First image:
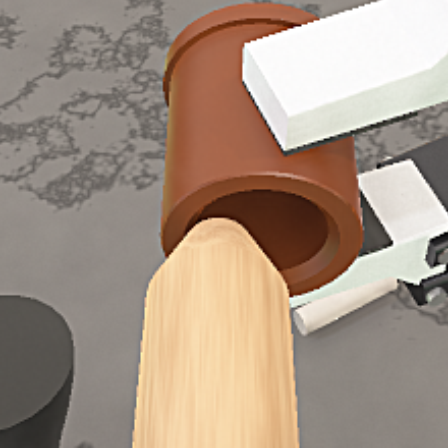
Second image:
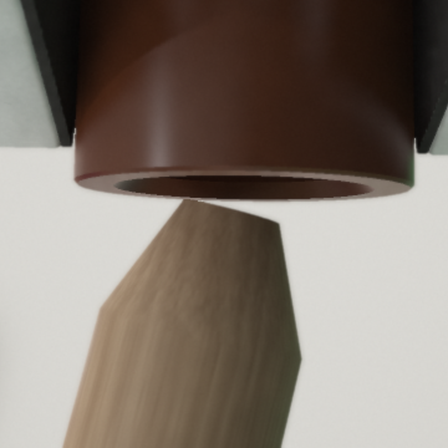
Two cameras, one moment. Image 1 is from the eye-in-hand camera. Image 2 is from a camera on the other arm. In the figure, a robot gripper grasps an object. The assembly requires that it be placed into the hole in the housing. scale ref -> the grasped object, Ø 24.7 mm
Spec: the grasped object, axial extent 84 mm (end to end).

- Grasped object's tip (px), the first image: [218, 244]
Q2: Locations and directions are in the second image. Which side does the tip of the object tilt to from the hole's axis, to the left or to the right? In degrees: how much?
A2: 13 deg right
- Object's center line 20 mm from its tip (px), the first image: [217, 325]
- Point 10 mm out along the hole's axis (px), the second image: [242, 279]
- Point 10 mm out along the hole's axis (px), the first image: [262, 287]
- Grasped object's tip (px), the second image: [231, 211]
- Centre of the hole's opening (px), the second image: [243, 189]
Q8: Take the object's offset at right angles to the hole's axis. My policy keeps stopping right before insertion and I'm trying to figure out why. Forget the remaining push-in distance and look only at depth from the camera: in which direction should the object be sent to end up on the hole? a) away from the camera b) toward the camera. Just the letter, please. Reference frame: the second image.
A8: b
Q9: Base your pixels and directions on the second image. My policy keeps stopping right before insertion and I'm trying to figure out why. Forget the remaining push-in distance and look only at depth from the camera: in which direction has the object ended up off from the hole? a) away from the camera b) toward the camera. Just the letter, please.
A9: a
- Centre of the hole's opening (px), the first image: [261, 240]
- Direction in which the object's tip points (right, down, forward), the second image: [0.24, -0.96, 0.13]
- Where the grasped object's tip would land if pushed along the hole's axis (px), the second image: [231, 195]
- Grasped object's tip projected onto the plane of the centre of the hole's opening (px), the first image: [218, 235]
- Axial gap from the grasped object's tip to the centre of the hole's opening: 2.0 mm
